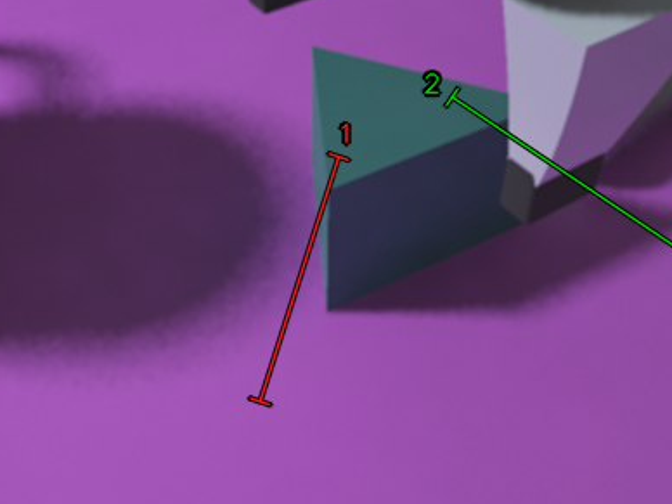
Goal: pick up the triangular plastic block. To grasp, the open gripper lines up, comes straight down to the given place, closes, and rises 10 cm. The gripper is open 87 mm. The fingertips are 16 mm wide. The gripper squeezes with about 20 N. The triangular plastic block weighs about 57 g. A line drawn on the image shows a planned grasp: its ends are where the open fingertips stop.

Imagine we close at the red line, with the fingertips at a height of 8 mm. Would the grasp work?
No.
